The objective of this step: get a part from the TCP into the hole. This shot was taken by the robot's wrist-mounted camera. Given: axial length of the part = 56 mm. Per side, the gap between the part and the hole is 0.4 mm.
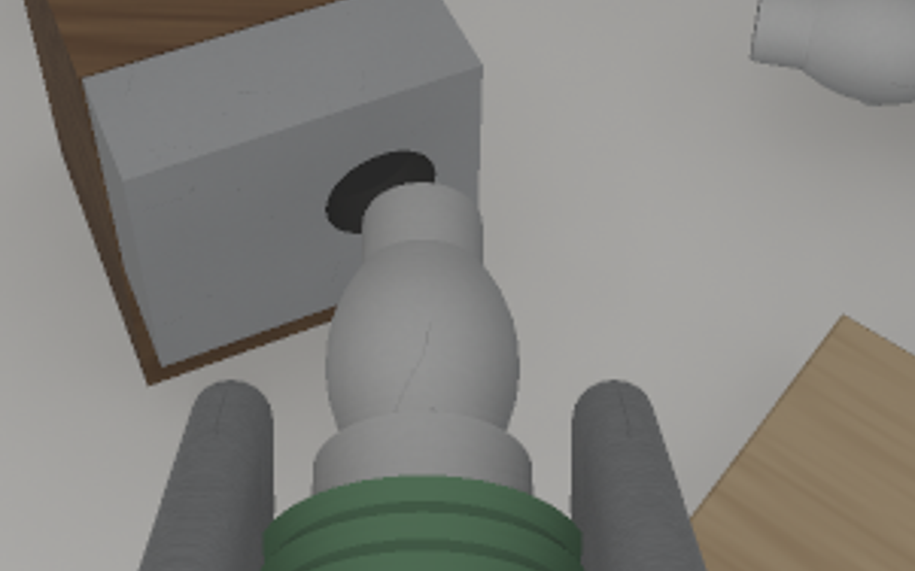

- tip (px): [422, 219]
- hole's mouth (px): [381, 192]
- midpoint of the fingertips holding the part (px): [422, 457]
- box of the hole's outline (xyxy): [325, 150, 435, 233]
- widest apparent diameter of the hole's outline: 118 px
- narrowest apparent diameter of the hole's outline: 69 px
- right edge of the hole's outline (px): [433, 164]
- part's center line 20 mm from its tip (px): [422, 376]
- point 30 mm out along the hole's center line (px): [490, 400]
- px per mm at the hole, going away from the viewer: 5.0
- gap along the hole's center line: 11.3 mm
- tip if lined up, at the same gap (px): [419, 266]
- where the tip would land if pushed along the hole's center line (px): [382, 145]

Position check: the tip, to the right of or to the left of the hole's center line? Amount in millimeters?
right, 2.7 mm

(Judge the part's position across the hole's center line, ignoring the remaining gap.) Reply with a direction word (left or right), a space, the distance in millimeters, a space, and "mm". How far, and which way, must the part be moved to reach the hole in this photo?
left 2.7 mm

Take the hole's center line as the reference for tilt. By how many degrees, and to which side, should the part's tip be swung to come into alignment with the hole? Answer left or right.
22 degrees, left

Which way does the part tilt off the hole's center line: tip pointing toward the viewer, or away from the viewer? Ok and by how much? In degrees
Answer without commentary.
away, 8°

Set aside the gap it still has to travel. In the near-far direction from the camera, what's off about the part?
It's too near the camera.

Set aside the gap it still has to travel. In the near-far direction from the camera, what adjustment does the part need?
Move it farther from the camera.
